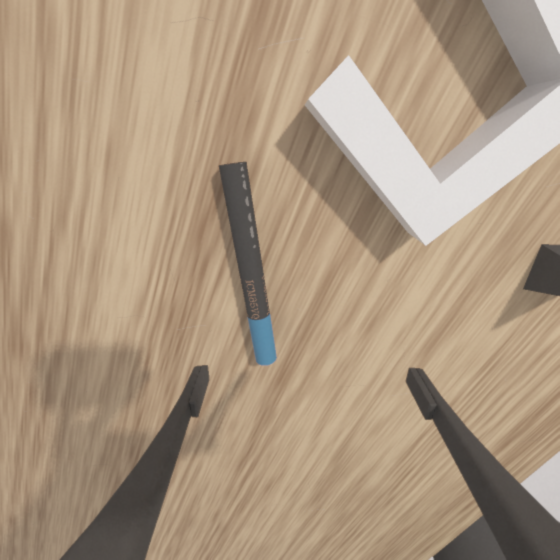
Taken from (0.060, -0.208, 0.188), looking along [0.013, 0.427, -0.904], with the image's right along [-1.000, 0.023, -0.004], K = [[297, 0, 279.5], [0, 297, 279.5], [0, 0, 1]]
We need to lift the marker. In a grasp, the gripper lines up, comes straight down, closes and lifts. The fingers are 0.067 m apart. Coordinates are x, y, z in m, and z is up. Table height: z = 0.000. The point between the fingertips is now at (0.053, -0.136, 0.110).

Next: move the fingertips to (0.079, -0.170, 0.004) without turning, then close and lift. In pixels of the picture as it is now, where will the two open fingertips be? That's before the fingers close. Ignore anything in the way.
(198, 208) and (307, 209)

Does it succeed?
Yes
